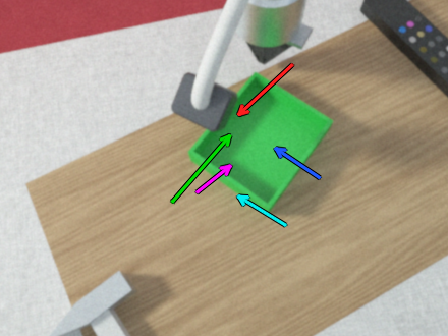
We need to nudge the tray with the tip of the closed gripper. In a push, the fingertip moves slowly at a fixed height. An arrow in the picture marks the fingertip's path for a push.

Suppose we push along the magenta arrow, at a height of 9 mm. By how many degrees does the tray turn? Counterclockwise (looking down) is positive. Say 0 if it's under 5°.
0
